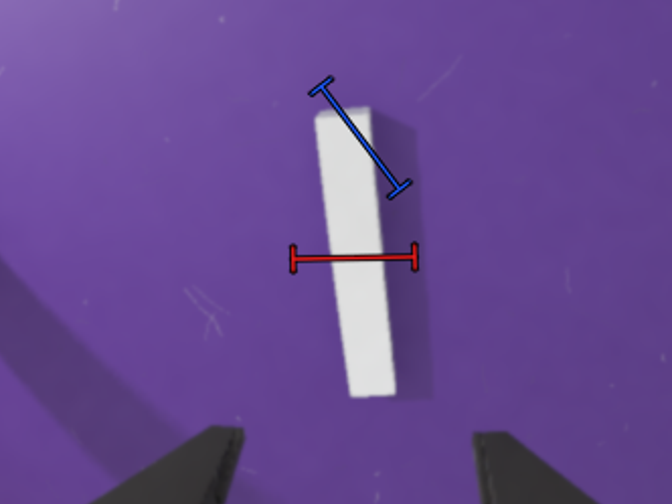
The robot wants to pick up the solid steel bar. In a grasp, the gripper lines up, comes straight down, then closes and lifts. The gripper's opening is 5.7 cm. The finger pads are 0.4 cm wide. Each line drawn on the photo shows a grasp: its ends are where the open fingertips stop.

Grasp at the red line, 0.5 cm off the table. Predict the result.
It's held firmly, and lifts cleanly.
